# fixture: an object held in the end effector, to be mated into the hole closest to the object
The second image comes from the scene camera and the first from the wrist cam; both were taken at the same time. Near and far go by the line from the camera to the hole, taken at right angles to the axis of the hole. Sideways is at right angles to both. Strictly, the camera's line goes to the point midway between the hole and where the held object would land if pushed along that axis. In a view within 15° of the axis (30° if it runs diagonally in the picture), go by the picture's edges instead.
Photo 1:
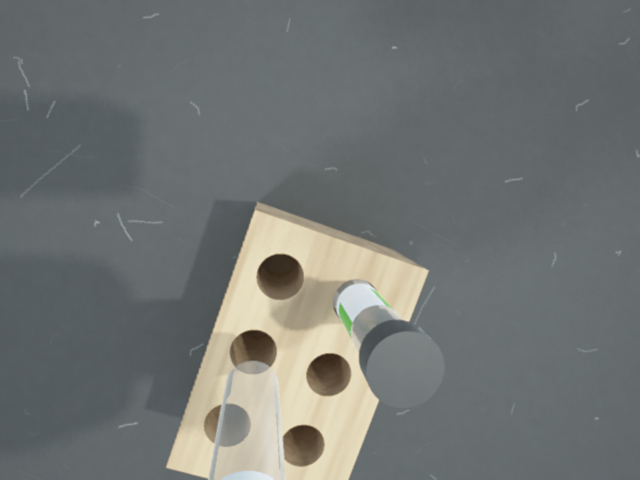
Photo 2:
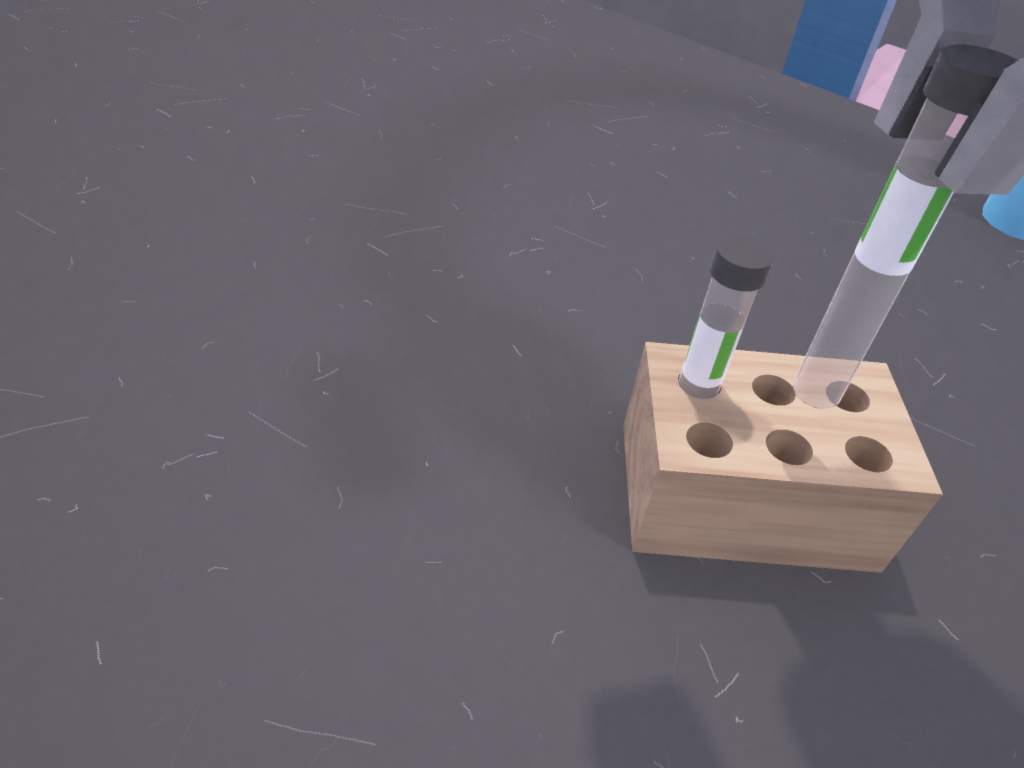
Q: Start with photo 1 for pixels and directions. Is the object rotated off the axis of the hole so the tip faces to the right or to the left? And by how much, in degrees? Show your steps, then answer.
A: Tip at [252, 384]
30 mm back along its center line: [248, 449]
If it were straight, that would be at [248, 449]
The difference has a component of 0.2 px to the right
At about 5.04 px/mm, that's 0.2 / 5.04 = 0.0 mm
Its tail end leans asin(0.0 / 30) = 0° that way
Answer: 0°

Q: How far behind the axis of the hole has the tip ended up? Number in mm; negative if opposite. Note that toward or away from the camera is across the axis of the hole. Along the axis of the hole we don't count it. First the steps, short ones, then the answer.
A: Photo 1: tip at [252, 384], hole at [253, 352]
Photo 2: tip at [815, 393], hole at [789, 446]
Let g be the gap along the axis, d the offset away from photo 1's camera, and s the offset to the right in photo 1
s ≈ 0.1 mm
In photo 1 it looks 8.3 mm out along the axis: 0.35 g + 0.94 d = 8.3
In photo 2 it looks 17.3 mm out along the axis: 0.72 g + 0.49 d + 0.48 s = 17.3
Solving: g = 24.0 mm, d = -0.1 mm
Answer: -0.1
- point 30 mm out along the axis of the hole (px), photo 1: [250, 395]
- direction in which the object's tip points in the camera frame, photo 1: [-0.12, -0.13, 0.98]
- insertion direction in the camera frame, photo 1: [-0.12, -0.13, 0.98]
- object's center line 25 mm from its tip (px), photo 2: [848, 328]
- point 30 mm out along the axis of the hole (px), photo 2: [823, 378]
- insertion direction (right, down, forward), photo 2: [-0.07, 0.70, 0.71]
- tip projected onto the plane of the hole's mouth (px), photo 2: [788, 446]
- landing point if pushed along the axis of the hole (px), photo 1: [253, 351]
